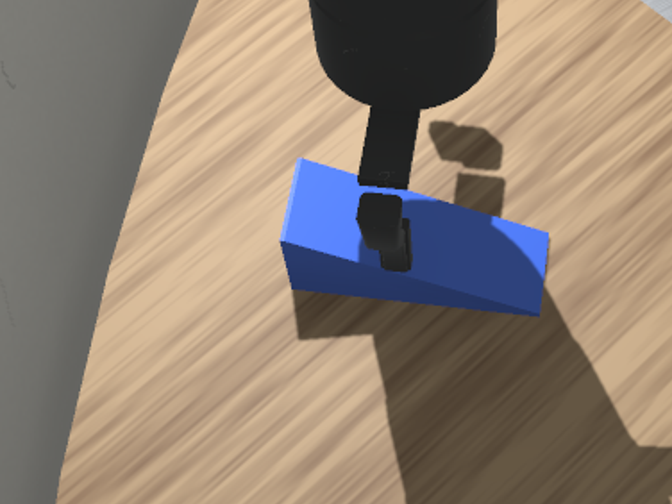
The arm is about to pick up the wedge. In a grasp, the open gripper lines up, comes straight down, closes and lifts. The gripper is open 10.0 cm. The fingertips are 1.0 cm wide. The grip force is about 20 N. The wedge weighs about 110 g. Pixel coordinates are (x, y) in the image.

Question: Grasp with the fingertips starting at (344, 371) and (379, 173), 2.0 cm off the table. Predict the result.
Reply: It's held firmly, and lifts cleanly.
